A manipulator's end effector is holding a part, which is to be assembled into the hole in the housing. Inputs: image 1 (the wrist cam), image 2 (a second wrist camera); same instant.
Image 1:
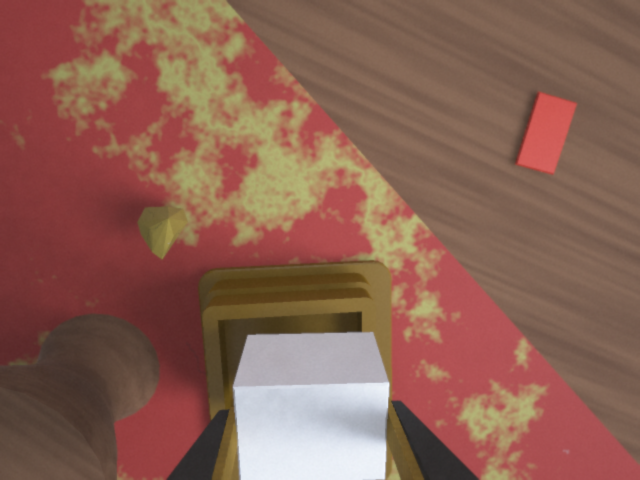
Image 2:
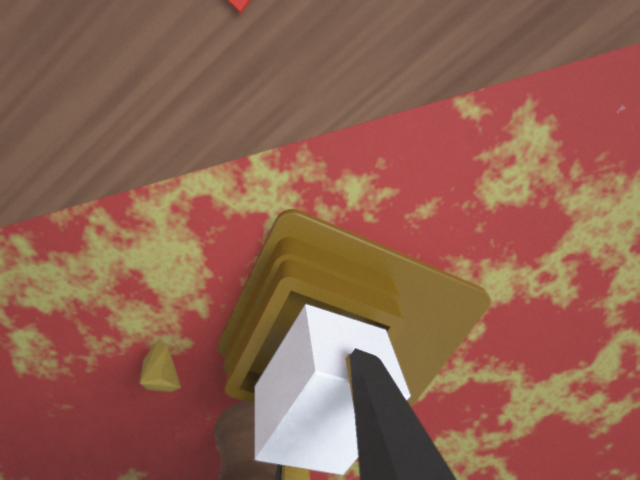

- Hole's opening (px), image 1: (293, 369)
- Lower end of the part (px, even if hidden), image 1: (311, 374)
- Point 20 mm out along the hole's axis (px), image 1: (293, 403)
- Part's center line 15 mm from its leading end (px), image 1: (311, 405)
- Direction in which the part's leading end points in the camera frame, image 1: [-0.05, -0.27, 0.96]
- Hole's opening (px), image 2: (312, 358)
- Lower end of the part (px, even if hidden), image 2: (319, 357)
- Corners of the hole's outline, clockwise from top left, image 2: (290, 290), (390, 326), (331, 415), (238, 388)
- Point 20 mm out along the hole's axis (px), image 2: (315, 403)
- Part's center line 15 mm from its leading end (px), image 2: (325, 393)
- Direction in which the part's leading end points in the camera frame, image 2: [-0.14, -0.52, 0.84]
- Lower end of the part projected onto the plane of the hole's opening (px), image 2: (318, 346)
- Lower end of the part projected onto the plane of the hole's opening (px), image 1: (310, 366)

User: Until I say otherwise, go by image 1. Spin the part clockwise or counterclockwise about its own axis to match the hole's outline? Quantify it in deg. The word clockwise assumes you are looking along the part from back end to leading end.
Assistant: 1° counterclockwise

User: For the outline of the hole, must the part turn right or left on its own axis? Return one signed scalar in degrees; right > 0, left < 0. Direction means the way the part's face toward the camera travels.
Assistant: -1

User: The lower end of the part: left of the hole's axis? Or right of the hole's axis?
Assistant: Right

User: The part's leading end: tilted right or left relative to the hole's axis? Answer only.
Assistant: Right

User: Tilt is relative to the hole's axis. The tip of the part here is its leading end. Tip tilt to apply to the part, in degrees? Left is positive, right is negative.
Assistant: +2°

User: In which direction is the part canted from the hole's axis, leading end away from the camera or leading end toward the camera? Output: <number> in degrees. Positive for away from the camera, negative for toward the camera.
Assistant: -5

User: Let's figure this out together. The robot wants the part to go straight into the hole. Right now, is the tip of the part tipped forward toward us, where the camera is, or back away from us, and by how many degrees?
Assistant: Forward toward us, 5 degrees.

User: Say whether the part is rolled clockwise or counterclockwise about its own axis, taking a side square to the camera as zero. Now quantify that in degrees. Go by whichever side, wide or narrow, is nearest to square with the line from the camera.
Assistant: 0°

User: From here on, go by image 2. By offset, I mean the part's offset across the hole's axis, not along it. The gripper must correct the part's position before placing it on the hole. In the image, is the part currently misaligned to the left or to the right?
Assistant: To the right

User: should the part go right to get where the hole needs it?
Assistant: no
